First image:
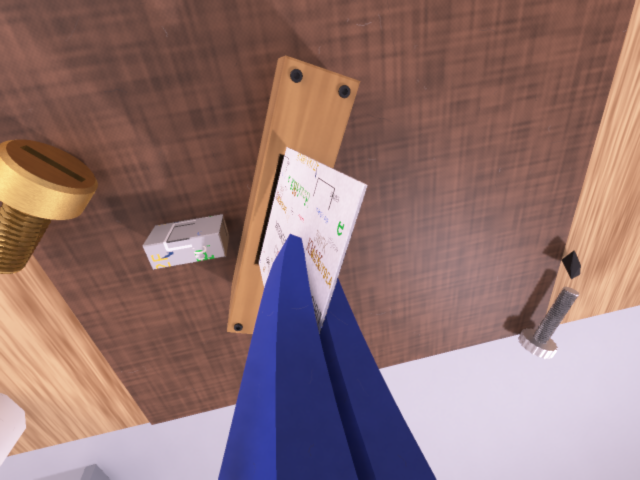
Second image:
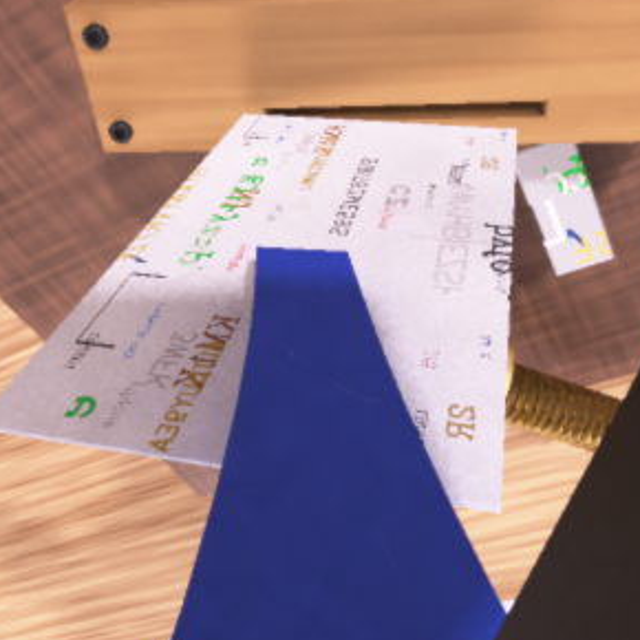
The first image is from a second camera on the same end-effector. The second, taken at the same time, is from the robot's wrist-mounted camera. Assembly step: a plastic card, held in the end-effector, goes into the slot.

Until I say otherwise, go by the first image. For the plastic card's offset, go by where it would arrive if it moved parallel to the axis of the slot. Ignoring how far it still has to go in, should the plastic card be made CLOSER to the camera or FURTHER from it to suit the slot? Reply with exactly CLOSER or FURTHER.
FURTHER
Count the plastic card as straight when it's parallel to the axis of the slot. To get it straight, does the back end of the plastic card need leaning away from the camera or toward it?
Away from the camera
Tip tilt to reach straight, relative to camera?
7.1° toward the camera.
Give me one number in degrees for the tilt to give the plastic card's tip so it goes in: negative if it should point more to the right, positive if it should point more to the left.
-5.1°
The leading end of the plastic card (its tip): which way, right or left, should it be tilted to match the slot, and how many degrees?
Right, 5.1°
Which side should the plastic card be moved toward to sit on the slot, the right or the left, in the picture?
left
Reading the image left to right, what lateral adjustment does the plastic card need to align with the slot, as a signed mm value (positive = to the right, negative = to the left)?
-1.9 mm
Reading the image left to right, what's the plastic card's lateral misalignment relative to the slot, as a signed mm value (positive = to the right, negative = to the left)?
+1.9 mm
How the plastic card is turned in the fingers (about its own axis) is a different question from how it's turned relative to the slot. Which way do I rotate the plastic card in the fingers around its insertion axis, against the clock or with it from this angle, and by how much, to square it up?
With the clock, 9.8°
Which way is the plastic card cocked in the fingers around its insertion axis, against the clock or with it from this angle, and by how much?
Against the clock, 9.8°
